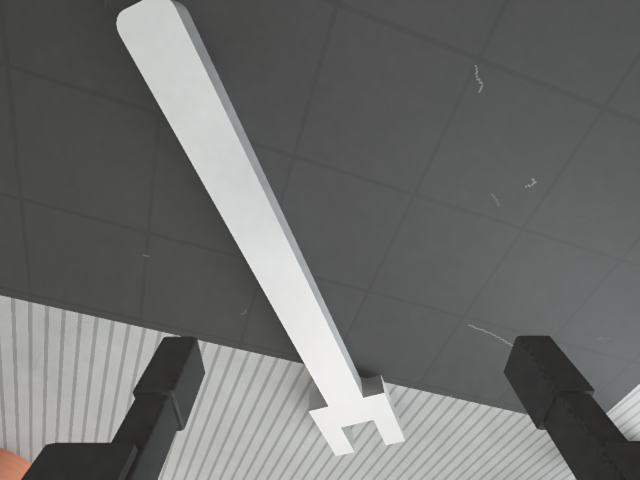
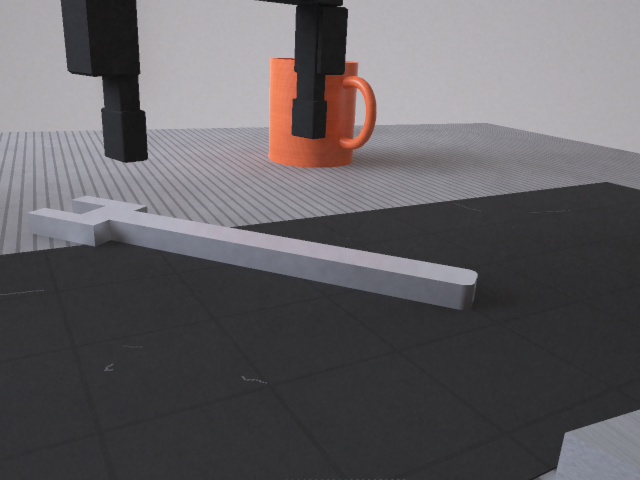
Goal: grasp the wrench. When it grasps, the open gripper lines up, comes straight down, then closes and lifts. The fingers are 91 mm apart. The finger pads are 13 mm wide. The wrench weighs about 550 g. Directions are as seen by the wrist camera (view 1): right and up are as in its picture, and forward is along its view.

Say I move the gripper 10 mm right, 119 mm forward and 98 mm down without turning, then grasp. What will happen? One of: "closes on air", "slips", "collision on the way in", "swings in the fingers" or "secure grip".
swings in the fingers

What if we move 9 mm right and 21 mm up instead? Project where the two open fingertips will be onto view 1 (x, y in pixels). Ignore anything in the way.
(231, 284) and (538, 283)

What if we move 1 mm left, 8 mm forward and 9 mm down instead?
(208, 374) and (492, 373)
